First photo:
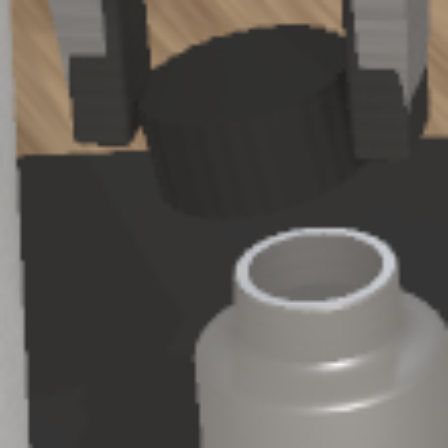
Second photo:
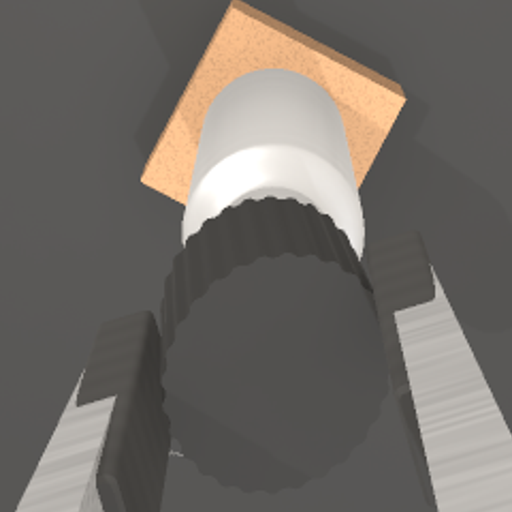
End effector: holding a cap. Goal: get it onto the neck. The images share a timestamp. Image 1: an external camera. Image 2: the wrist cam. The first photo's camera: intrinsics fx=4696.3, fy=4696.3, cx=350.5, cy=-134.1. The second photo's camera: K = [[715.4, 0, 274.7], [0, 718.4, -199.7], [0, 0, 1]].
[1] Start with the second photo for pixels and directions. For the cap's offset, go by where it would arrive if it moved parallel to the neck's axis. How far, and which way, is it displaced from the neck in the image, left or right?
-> 1.6 mm left
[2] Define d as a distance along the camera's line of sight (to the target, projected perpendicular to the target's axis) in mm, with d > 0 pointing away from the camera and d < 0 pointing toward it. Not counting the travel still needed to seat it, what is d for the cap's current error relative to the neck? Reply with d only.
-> -13.2
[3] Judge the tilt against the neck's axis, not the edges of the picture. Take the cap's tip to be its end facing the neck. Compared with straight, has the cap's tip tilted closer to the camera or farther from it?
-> Farther from the camera.
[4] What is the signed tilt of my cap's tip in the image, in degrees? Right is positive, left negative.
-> -9°
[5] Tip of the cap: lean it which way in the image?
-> Right
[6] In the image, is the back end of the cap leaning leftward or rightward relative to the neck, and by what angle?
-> Rightward, 9°
